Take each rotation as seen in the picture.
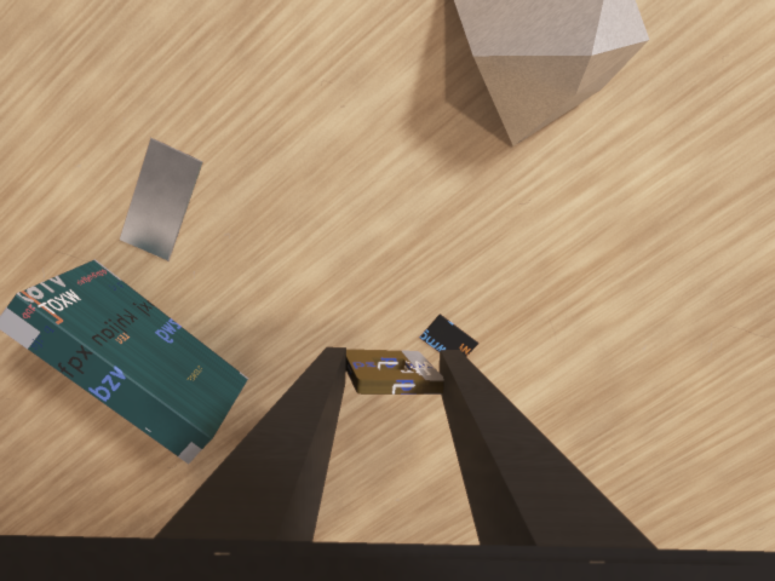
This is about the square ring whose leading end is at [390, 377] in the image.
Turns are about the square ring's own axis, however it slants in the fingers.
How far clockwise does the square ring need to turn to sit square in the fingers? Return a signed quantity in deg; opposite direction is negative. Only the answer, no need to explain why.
14
